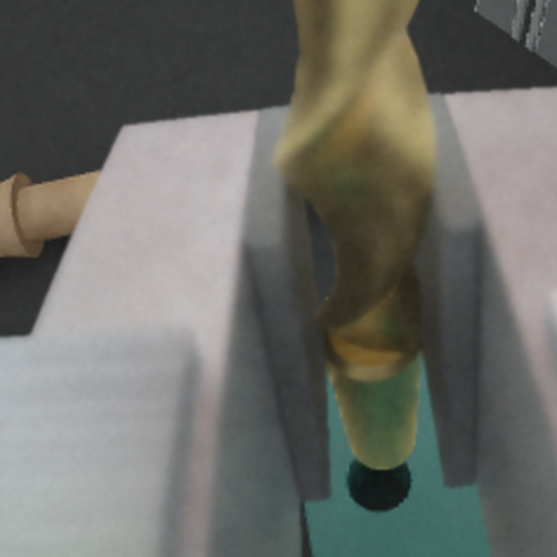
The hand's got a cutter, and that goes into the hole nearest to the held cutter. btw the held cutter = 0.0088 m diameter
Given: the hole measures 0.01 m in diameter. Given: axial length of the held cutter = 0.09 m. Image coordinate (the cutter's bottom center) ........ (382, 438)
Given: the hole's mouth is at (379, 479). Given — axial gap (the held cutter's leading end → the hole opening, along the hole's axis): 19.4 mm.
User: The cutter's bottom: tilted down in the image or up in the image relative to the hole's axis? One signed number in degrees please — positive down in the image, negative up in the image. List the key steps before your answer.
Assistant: Bottom at (382, 438)
50 mm back along its center line: (366, 279)
If it were straight, that would be at (366, 279)
The difference has a component of 0.0 px down in the image
At about 12.71 px/mm, that's 0.0 / 12.71 = 0.0 mm
Its top leans asin(0.0 / 50) = 0° that way
Final answer: 0
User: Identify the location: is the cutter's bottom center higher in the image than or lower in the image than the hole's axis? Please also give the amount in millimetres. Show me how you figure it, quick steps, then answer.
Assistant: Bottom at (382, 438), hole at (379, 479)
Gap along the axis ≈ 19.4 mm
Pushed straight in, it lands at (385, 466)
Its miss has a component of 13.2 px up in the image
Scale that way ≈ 6.25 px/mm
Offset = 13.2 / 6.25 = 2.1 mm
Final answer: Higher, 2.1 mm
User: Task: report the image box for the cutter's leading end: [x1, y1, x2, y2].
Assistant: [355, 413, 408, 464]
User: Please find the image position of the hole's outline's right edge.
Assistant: (411, 480)
